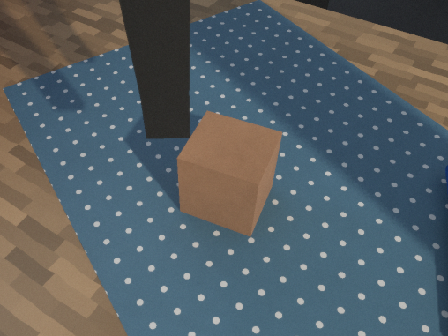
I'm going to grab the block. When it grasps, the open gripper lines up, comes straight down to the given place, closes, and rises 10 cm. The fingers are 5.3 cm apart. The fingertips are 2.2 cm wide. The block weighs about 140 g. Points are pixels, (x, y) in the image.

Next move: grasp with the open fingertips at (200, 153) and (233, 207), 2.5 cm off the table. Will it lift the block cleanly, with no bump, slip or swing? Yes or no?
No
